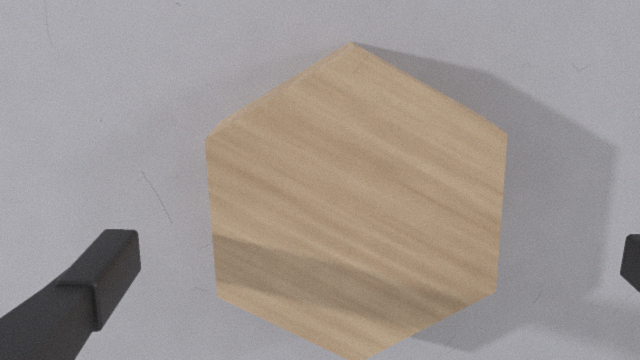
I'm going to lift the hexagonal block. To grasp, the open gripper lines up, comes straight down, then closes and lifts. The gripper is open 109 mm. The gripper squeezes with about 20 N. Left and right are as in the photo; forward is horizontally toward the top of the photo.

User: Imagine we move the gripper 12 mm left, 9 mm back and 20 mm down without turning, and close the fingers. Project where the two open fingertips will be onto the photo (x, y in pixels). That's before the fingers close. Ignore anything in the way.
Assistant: (121, 251) and (535, 255)

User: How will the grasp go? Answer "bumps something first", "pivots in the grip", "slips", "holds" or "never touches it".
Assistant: holds
